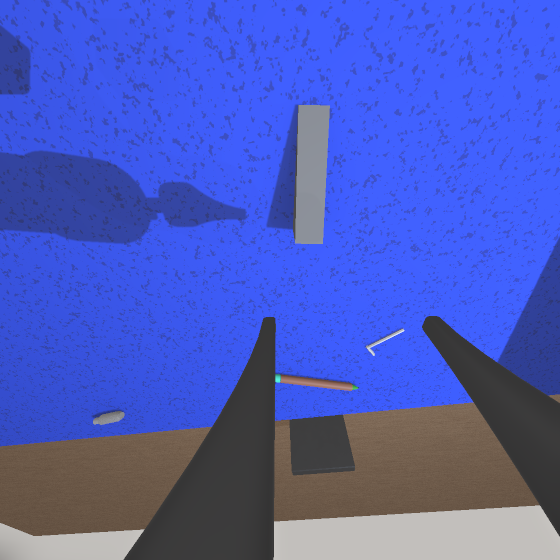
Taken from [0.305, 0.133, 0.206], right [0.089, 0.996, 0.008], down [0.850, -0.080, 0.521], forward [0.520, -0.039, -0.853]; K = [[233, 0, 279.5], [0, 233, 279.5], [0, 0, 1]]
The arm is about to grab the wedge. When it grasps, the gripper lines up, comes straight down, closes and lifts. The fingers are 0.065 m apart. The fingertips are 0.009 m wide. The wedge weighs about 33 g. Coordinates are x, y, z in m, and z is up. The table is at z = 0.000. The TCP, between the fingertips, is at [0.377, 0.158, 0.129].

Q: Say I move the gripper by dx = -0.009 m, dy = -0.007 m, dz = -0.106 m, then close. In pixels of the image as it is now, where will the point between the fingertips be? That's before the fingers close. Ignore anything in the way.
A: [307, 225]

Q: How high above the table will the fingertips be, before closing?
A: 0.023 m

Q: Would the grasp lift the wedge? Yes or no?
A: Yes
